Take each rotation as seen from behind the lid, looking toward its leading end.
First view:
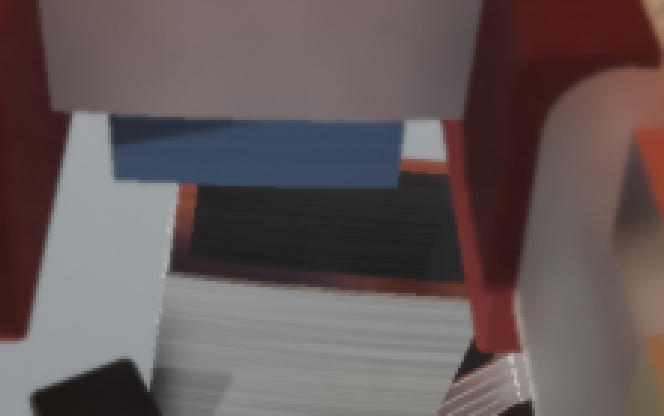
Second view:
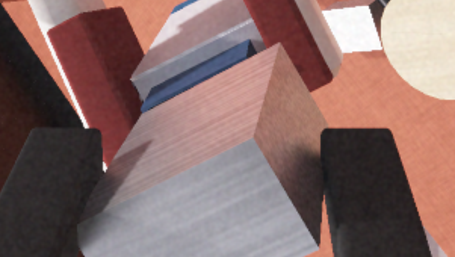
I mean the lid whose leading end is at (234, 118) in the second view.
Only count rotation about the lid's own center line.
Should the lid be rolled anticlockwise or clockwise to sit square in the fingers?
clockwise
